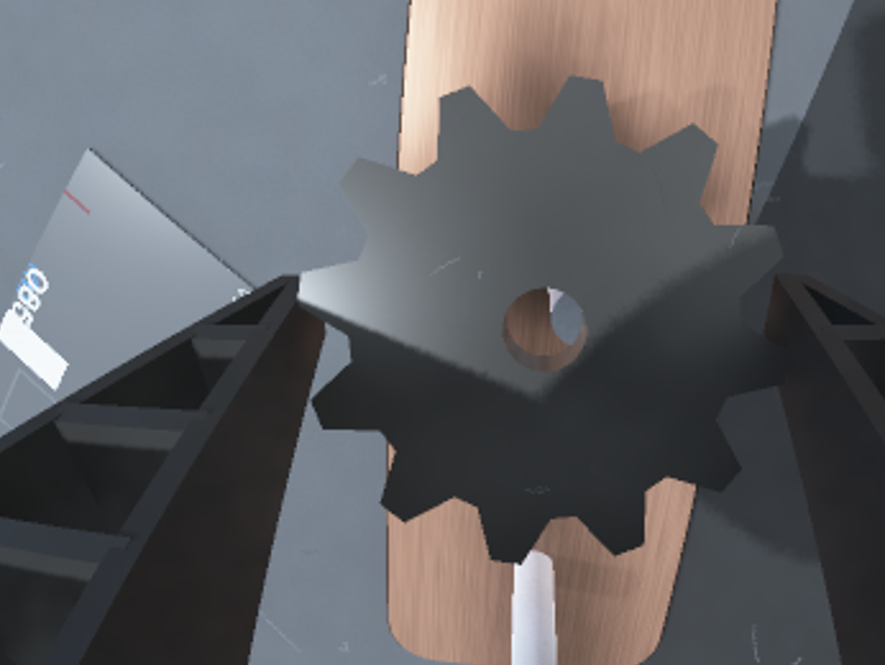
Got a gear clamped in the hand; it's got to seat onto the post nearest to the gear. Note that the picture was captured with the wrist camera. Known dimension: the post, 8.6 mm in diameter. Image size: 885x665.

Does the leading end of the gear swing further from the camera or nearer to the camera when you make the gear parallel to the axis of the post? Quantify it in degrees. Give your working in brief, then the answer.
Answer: Leading end at (544, 319)
10 mm back along its center line: (544, 329)
If it were straight, that would be at (545, 349)
The difference has a component of 19.0 px nearer to the camera
At about 8.82 px/mm, that's 19.0 / 8.82 = 2.2 mm
Its back end leans asin(2.2 / 10) = 13° that way, so its leading end points further from the camera
So: Nearer, 13°
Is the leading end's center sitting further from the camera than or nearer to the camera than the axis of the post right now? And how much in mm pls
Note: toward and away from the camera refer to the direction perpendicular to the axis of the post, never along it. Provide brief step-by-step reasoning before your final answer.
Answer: Leading end at (544, 319), post at (582, 317)
Gap along the axis ≈ 12.7 mm
Pushed straight on, it lands at (543, 288)
Its miss has a component of 34.0 px nearer to the camera
Scale that way ≈ 6.99 px/mm
Offset = 34.0 / 6.99 = 4.9 mm
So: Nearer, 4.9 mm
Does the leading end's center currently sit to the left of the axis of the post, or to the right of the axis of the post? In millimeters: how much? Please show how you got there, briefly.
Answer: Leading end at (544, 319), post at (582, 317)
Gap along the axis ≈ 12.7 mm
Pushed straight on, it lands at (543, 288)
Its miss has a component of 35.2 px to the left
Scale that way ≈ 7.35 px/mm
Offset = 35.2 / 7.35 = 4.8 mm
So: Left, 4.8 mm
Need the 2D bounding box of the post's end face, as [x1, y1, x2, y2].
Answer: [551, 287, 613, 346]
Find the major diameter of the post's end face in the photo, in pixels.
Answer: 62 px
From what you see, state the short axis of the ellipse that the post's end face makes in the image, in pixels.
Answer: 58 px
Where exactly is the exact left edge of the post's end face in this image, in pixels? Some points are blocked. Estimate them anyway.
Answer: (551, 321)
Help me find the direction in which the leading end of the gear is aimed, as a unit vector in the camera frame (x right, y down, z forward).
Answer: [0.00, -0.09, 1.00]
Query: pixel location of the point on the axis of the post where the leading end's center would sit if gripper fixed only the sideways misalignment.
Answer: (588, 351)
